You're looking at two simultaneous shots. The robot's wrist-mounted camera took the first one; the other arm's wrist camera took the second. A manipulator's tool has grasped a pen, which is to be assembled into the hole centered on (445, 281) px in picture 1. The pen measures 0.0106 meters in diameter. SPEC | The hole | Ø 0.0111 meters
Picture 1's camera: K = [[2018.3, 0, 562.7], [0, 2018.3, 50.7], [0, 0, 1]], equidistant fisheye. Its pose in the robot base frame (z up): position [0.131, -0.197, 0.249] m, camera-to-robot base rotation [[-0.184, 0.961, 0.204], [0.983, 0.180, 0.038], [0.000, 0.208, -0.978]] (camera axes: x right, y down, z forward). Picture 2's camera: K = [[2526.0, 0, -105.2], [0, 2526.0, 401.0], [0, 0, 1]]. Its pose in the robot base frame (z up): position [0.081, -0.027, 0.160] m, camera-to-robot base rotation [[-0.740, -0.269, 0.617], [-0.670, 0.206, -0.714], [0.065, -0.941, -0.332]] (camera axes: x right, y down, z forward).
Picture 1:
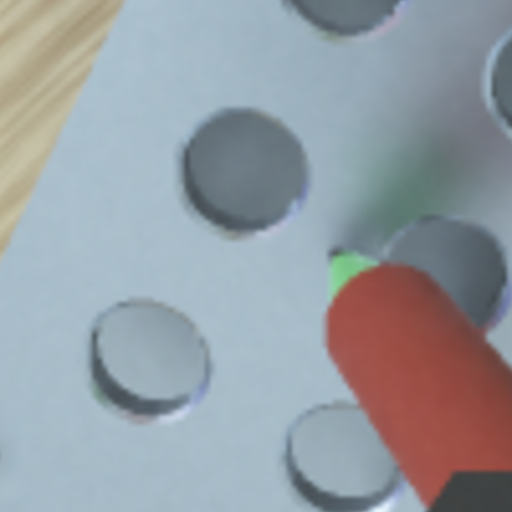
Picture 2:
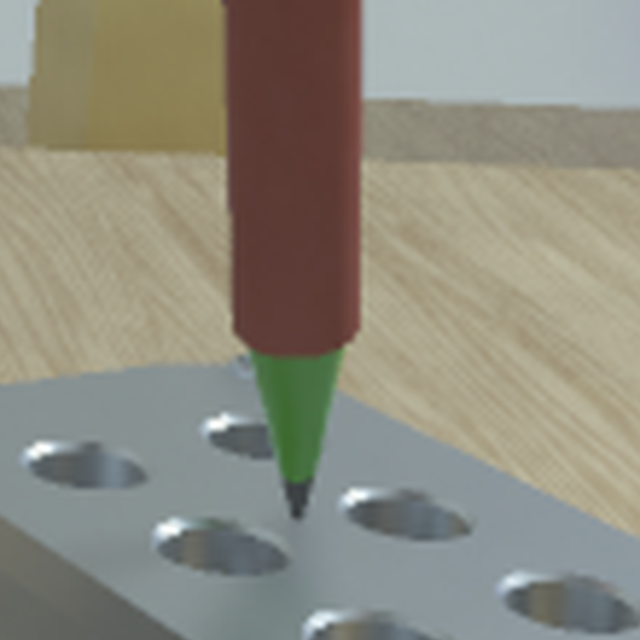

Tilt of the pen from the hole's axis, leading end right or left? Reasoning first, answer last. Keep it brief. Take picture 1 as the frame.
Leading end at [334, 252]
30 mm back along its center line: [418, 367]
If it were straight, that would be at [291, 374]
The difference has a component of 121.0 px right
At about 13.32 px/mm, that's 121.0 / 13.32 = 9.1 mm
Its tail end leans asin(9.1 / 30) = 18° that way, so its leading end points left
=> Left
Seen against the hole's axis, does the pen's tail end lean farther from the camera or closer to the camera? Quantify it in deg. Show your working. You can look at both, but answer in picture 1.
Leading end at [334, 252]
30 mm back along its center line: [418, 367]
If it were straight, that would be at [291, 374]
The difference has a component of 32.2 px closer to the camera
At about 12.3 px/mm, that's 32.2 / 12.3 = 2.6 mm
Its tail end leans asin(2.6 / 30) = 5° that way, so its leading end points farther from the camera
=> Closer, 5 degrees
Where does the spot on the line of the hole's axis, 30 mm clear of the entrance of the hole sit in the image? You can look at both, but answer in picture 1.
[423, 407]
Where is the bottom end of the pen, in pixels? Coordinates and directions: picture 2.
[297, 517]
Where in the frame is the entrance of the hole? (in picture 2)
[223, 546]
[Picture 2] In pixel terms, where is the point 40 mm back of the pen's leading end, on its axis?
[293, 117]
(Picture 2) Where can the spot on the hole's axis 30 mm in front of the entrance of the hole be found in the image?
[263, 205]
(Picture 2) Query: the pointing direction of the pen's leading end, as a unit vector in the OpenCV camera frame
[0.10, 0.81, 0.57]
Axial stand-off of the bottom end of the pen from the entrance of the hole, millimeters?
0.3 mm
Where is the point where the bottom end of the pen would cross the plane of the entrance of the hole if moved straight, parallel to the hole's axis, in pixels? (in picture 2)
[297, 520]
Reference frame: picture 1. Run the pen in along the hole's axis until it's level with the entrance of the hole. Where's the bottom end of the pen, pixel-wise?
[335, 251]
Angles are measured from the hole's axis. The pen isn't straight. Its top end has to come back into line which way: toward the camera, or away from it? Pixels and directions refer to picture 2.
away
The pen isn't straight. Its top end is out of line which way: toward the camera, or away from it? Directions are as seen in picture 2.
toward
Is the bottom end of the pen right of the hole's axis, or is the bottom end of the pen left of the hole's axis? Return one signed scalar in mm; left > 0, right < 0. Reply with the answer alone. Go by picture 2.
-6.0
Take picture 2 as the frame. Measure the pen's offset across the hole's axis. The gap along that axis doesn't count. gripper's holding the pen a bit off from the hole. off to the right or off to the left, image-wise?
to the right
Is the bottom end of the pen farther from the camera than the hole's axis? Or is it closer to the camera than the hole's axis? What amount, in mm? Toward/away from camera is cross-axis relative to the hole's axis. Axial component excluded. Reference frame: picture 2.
Farther, 8.2 mm
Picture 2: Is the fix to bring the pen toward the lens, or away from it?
Toward the lens, 8.2 mm.
